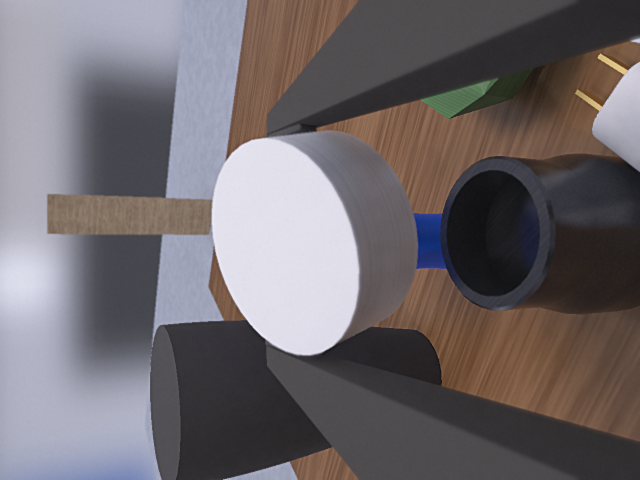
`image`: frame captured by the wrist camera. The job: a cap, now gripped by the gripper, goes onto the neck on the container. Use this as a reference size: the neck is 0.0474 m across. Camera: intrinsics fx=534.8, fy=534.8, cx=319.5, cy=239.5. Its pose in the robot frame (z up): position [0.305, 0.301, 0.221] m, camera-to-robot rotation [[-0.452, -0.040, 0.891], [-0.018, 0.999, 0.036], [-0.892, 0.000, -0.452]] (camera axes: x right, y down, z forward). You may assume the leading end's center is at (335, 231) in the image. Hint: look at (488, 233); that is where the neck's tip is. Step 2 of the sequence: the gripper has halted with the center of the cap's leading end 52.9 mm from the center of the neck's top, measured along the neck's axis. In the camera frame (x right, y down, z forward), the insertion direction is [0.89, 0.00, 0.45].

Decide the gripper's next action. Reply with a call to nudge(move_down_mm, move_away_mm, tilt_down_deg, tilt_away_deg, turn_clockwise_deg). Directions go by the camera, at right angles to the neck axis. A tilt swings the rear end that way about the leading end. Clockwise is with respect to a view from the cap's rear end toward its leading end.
nudge(0.3, -0.8, -13, 17, 0)

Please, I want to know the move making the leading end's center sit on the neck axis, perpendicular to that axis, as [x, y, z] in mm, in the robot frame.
[-0.8, 0.3, 0.0]

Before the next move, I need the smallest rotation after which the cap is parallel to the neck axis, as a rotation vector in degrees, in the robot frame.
[13, 17, 0]

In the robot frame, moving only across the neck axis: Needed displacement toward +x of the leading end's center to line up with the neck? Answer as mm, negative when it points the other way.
-1

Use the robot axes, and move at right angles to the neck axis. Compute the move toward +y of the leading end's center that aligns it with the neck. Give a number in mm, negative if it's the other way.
0

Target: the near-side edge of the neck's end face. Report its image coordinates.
(550, 233)

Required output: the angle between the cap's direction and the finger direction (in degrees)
80°

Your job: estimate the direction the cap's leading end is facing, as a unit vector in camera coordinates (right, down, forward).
[0.71, -0.22, 0.67]

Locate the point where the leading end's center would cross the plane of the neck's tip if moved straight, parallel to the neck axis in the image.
(486, 232)

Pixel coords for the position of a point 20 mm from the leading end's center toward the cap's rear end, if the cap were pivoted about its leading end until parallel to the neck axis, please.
(264, 230)
